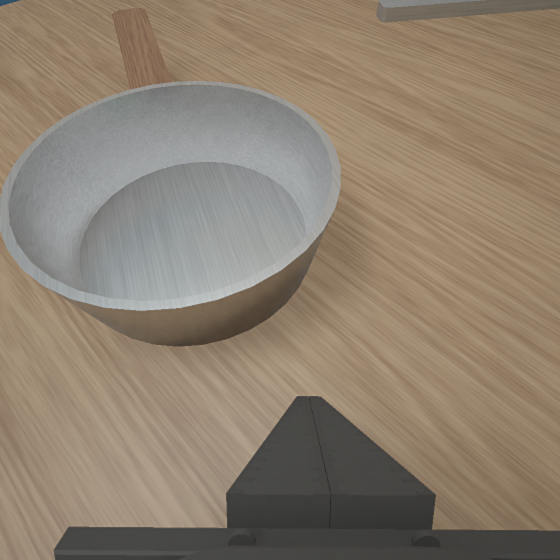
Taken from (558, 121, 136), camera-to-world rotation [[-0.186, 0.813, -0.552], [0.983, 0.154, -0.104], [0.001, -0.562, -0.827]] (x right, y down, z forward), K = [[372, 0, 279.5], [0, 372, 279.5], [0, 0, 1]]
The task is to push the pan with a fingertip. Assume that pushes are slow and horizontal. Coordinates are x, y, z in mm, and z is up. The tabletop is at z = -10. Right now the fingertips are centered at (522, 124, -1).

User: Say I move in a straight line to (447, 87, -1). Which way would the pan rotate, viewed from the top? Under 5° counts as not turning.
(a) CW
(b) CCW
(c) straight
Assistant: b

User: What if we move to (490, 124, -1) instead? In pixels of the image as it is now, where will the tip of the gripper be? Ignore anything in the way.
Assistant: (319, 334)
